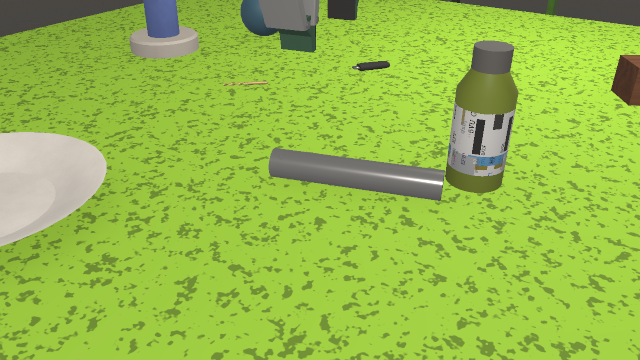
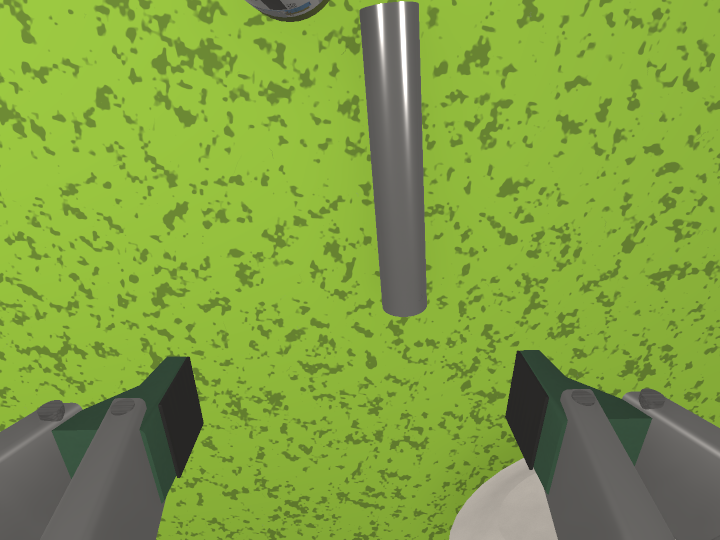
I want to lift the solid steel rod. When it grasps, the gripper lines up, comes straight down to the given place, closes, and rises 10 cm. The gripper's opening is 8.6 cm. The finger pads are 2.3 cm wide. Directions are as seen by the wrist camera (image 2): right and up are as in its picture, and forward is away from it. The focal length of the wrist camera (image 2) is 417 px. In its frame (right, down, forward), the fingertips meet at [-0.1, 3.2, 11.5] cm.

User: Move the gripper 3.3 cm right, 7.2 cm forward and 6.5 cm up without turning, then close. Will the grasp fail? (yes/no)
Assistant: yes

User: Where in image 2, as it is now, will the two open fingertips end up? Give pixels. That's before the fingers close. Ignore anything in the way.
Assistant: [334, 197] and [526, 195]

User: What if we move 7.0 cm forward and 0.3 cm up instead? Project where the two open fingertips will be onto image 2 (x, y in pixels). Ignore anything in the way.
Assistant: [259, 339] and [453, 335]

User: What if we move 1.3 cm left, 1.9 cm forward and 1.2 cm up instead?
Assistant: [180, 335] and [449, 331]

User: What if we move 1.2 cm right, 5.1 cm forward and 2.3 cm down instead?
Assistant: [279, 412] and [495, 408]

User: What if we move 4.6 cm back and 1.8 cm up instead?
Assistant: [87, 361] and [609, 352]

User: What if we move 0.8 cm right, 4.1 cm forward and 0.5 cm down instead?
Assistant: [262, 373] and [492, 368]
